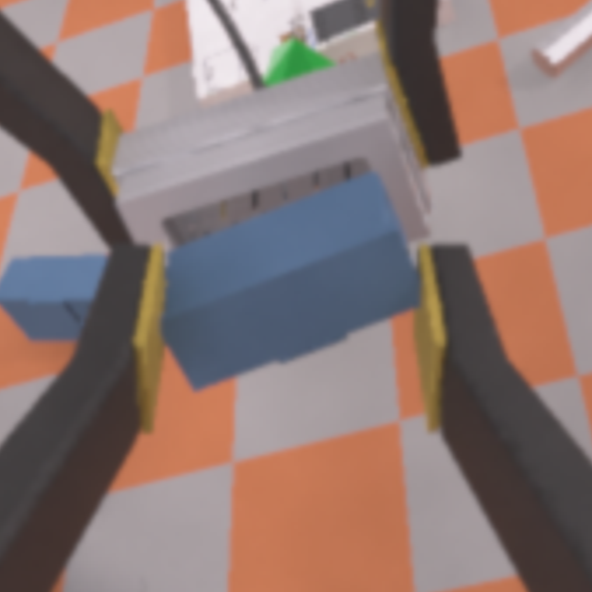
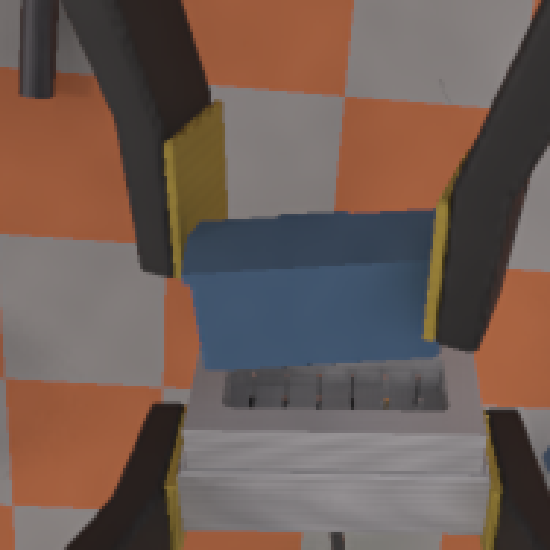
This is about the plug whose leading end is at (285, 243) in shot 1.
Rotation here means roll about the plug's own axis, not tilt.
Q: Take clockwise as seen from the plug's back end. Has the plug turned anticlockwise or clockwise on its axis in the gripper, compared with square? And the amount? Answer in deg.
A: Anticlockwise, 23 deg
